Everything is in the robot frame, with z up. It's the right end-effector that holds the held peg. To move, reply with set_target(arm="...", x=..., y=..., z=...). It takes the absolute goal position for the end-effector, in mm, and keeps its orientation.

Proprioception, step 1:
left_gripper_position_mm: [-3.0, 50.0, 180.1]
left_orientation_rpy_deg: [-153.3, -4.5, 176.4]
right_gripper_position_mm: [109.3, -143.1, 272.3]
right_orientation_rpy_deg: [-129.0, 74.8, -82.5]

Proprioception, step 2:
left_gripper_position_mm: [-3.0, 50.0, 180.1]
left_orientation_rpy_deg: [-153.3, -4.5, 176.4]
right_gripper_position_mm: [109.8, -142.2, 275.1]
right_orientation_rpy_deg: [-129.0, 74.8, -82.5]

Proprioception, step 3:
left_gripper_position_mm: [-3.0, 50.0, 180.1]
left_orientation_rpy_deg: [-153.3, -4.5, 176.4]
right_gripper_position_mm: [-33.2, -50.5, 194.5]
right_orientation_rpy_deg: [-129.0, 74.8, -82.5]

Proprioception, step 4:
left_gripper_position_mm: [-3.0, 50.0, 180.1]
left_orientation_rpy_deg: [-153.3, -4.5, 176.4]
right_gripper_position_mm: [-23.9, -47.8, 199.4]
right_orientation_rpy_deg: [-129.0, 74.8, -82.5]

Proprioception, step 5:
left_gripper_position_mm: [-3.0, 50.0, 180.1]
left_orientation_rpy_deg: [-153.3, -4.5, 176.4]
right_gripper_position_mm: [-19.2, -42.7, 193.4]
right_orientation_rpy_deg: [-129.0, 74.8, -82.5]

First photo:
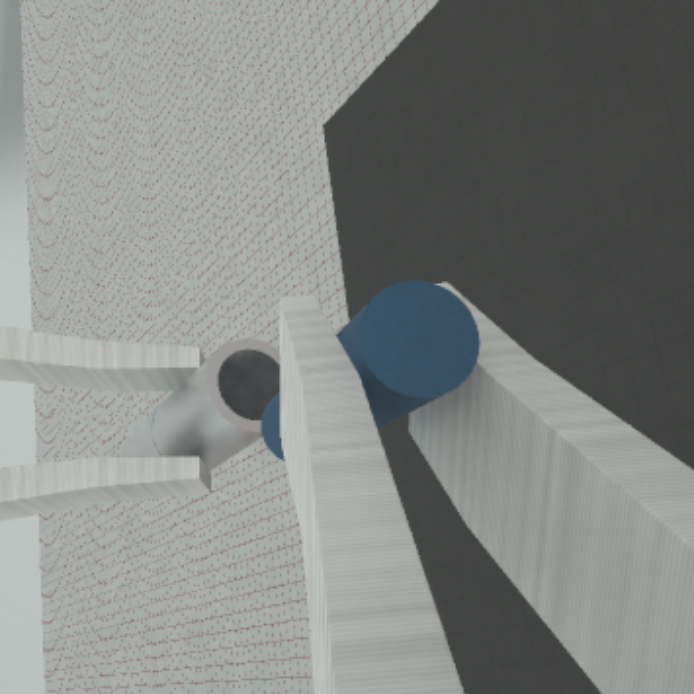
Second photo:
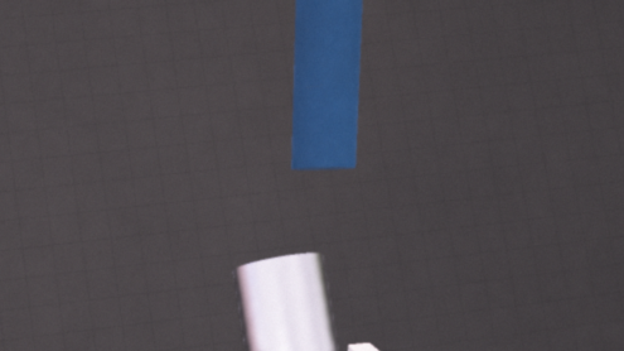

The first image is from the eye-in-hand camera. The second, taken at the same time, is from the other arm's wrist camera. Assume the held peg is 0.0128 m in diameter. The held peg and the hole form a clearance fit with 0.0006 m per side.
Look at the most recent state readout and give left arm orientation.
[-153.3, -4.5, 176.4]
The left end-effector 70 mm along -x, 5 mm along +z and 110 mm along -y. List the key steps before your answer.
Now at [-3.0, 50.0, 180.1]
Move by [-70.0, -110.0, 5.0]
x: -3.0 - 70.0 = -73.0
y: 50.0 - 110.0 = -60.0
z: 180.1 + 5.0 = 185.1
Answer: set_target(arm="left", x=-73.0, y=-60.0, z=185.1)
